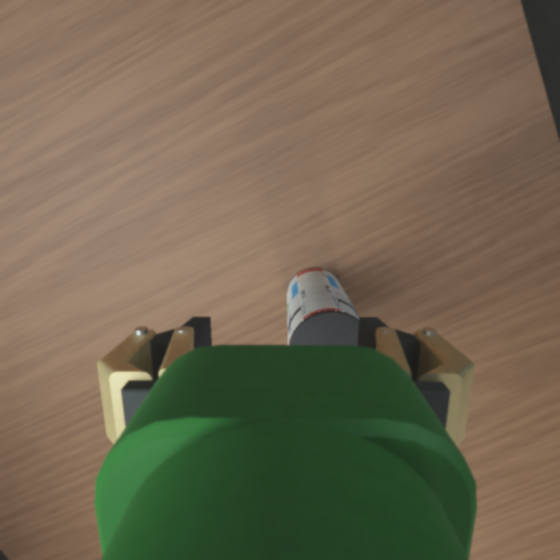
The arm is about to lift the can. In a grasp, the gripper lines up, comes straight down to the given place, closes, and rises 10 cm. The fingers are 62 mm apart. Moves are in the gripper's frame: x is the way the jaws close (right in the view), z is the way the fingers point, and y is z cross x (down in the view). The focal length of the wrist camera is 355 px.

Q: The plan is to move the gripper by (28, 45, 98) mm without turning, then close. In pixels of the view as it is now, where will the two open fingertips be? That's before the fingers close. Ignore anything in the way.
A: (280, 345) and (366, 345)

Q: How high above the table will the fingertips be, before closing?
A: 99 mm

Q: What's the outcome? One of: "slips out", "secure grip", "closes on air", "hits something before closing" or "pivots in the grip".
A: secure grip
